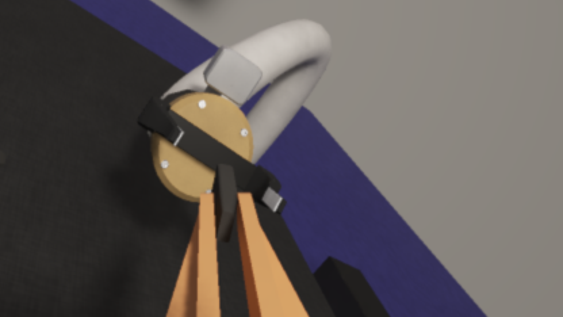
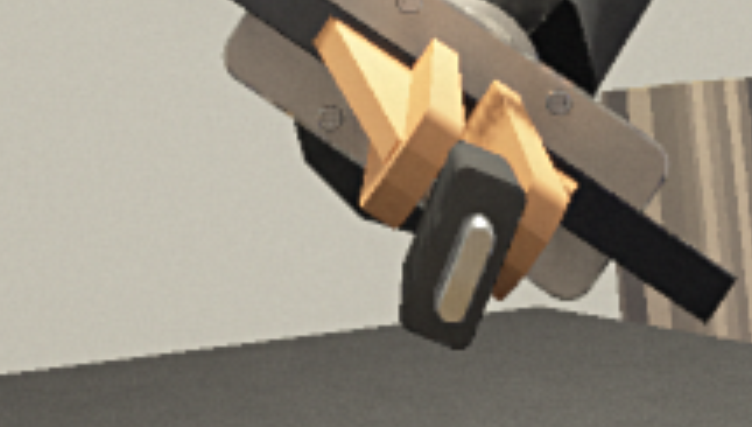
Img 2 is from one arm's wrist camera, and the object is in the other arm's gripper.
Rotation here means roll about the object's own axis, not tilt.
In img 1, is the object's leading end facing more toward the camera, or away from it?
away
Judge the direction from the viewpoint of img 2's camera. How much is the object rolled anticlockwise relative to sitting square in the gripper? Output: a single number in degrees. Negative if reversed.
12
